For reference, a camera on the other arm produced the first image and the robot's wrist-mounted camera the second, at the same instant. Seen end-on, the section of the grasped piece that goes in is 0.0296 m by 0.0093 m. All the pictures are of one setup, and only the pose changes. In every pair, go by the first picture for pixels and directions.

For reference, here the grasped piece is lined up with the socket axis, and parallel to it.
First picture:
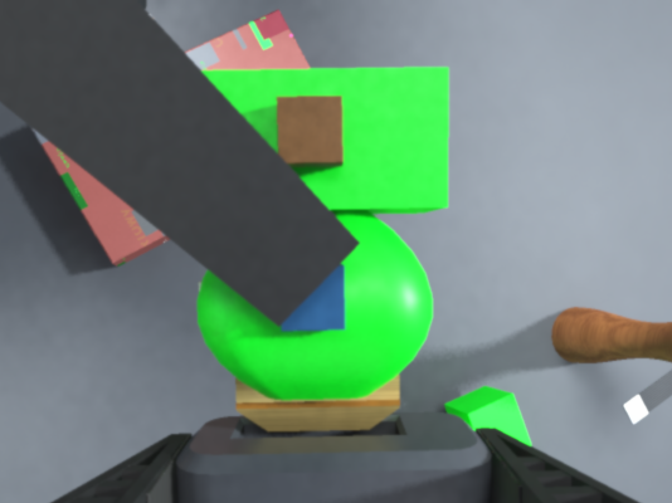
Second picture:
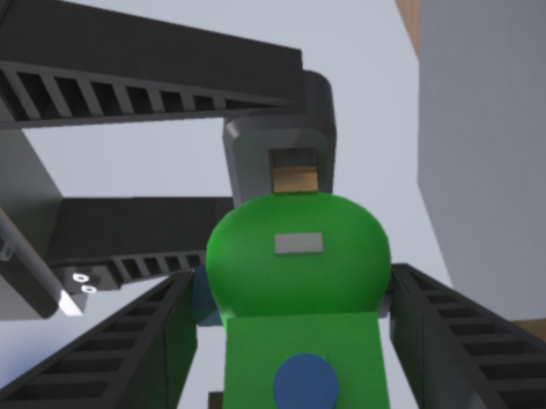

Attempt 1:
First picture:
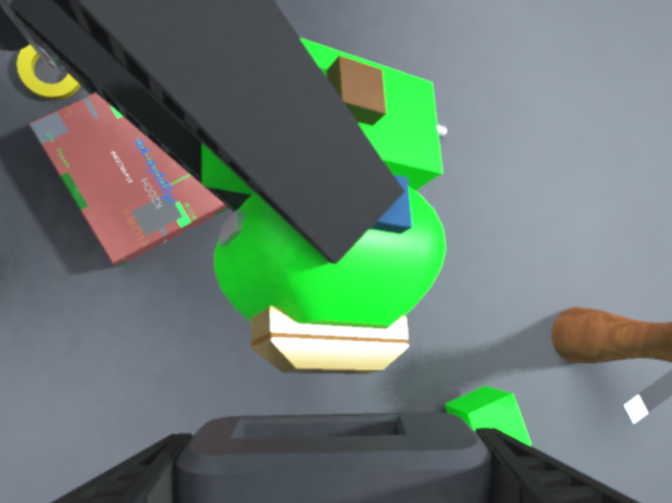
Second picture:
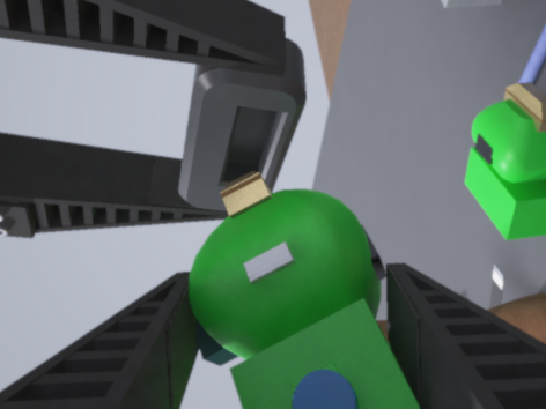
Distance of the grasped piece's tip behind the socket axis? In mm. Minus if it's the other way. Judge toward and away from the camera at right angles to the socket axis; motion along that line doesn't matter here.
2
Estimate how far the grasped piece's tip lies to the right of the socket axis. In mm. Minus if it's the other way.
3
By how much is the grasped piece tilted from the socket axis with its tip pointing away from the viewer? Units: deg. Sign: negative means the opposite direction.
-21

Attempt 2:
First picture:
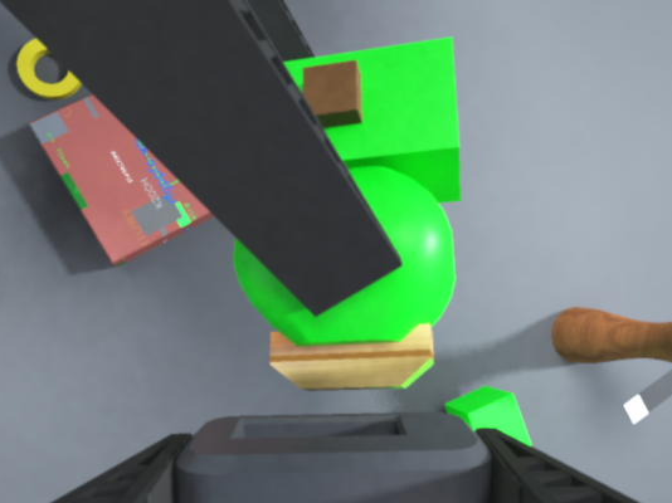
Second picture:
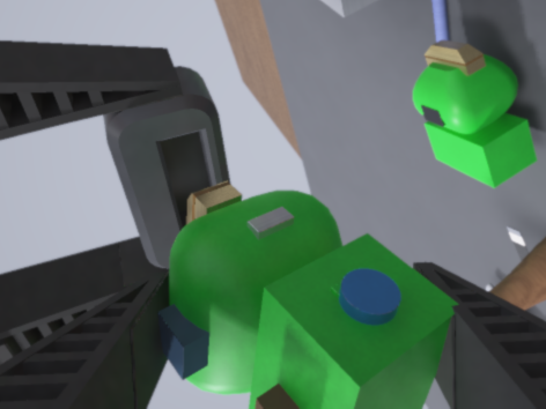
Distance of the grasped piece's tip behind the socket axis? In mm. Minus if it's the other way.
-2
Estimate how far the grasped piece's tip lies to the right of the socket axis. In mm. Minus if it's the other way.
7
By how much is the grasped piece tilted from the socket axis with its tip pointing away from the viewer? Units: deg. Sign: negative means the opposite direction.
-19
